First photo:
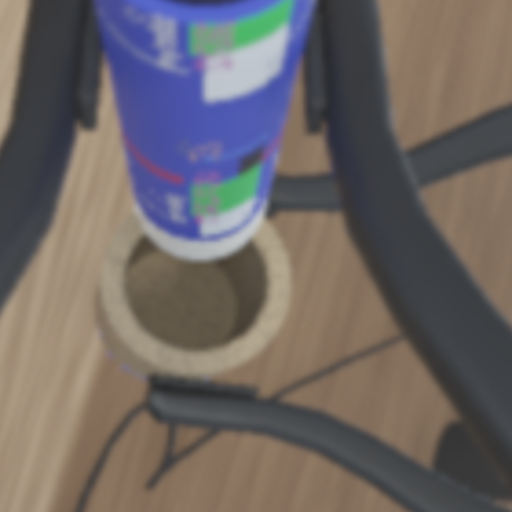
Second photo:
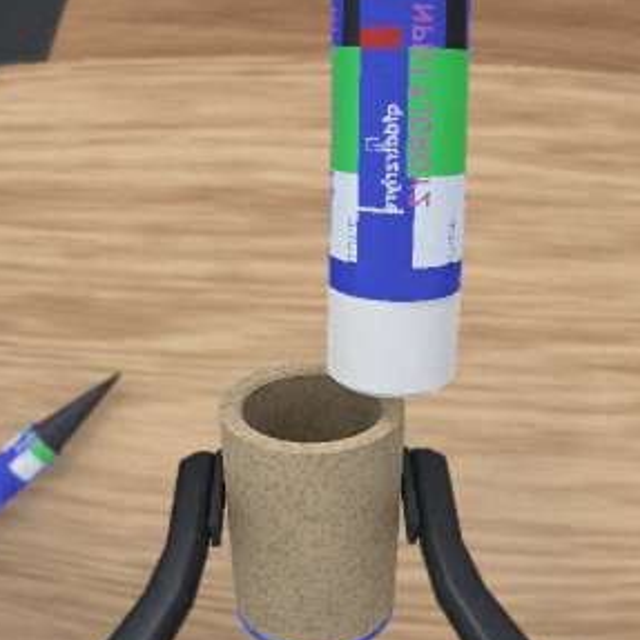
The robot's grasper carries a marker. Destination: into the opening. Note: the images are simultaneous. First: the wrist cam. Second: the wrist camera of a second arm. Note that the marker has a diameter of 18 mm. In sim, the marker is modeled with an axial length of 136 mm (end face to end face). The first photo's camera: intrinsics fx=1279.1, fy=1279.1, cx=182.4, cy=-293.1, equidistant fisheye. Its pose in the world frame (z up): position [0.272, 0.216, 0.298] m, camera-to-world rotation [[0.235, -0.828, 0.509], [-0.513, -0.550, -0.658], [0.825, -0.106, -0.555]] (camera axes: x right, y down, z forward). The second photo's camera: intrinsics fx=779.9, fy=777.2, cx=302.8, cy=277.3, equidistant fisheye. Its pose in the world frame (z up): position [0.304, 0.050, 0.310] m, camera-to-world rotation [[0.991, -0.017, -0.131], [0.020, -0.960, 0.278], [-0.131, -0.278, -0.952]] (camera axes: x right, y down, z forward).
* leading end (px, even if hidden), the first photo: (199, 198)
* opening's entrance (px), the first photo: (196, 280)
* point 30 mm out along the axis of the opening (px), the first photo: (221, 249)
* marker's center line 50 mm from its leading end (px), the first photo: (202, 89)
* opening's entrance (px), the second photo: (311, 403)
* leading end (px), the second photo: (390, 375)
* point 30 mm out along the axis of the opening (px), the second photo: (308, 197)
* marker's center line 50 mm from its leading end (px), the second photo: (400, 13)
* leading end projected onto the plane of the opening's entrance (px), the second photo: (390, 397)
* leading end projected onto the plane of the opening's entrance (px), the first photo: (197, 202)
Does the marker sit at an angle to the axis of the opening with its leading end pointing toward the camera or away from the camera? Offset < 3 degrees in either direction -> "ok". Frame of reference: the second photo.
toward
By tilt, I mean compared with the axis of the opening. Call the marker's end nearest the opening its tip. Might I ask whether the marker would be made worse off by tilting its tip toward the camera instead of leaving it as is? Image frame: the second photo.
Yes
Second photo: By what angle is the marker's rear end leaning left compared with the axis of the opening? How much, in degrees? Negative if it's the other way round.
-1
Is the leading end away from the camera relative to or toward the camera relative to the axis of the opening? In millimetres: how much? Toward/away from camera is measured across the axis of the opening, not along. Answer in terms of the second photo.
away, 1.9 mm
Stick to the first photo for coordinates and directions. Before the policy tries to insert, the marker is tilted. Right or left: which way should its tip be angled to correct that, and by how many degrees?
Left, 5 degrees
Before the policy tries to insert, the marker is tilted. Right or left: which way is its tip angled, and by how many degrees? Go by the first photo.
Right, 5 degrees
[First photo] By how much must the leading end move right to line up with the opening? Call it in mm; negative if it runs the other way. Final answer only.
-0.1
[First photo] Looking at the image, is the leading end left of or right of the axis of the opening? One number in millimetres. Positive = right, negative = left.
0.1
